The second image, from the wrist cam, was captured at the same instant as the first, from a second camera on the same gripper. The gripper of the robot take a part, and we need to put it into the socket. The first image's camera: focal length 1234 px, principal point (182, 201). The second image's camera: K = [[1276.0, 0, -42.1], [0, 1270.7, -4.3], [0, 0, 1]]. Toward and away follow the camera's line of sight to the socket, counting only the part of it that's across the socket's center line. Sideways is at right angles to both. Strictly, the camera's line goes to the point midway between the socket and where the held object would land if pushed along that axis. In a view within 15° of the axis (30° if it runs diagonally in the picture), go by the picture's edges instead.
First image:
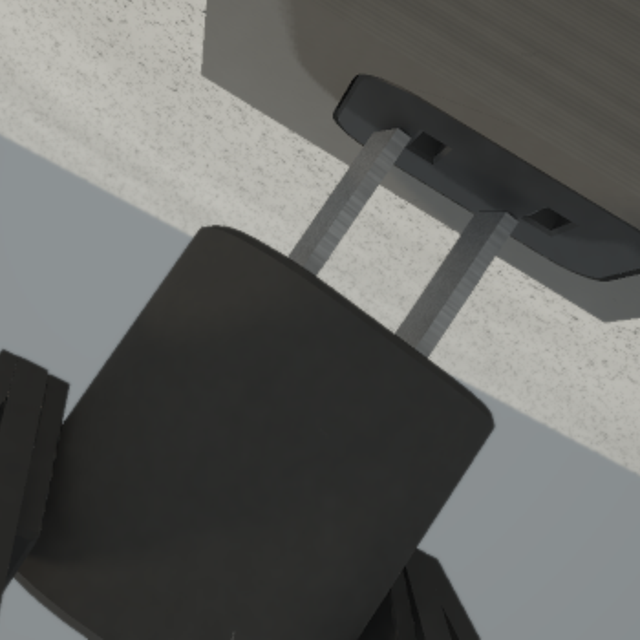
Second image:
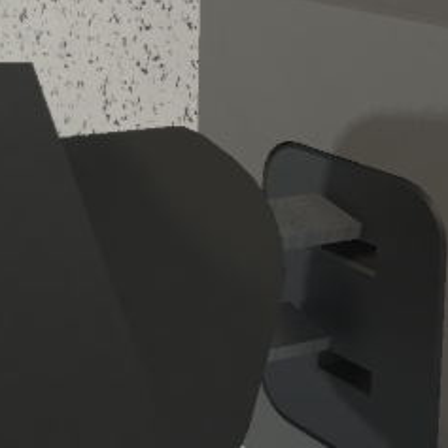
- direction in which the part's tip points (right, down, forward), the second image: [0.89, -0.03, 0.46]
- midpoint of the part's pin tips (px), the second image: (325, 270)
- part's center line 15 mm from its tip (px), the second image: (204, 291)
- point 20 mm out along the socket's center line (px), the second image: (177, 351)
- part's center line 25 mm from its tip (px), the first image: (294, 398)
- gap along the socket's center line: 0.5 mm
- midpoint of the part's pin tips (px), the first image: (446, 173)
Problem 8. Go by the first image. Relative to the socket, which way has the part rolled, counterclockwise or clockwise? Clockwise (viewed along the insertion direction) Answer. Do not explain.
clockwise
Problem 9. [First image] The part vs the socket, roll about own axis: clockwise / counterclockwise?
clockwise
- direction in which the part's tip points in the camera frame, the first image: [0.57, -0.81, 0.13]
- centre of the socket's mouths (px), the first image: (487, 184)
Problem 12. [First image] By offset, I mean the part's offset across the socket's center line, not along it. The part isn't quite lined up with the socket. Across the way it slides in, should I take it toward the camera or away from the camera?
toward
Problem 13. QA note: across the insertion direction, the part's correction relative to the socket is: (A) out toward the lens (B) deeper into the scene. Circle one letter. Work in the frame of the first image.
A
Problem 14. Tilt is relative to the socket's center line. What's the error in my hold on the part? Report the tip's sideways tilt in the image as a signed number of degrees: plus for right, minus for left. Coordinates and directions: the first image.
3°
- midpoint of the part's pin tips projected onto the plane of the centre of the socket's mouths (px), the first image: (449, 168)
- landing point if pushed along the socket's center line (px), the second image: (329, 269)
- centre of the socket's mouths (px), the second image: (343, 309)
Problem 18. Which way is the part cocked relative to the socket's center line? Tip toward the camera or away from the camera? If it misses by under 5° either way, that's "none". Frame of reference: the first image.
none
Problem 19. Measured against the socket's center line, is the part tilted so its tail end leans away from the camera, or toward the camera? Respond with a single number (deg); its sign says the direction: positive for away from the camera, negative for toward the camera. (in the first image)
-1
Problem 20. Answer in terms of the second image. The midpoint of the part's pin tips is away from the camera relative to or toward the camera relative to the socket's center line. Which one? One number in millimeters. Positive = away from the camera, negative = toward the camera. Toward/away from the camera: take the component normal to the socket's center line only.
+0.2
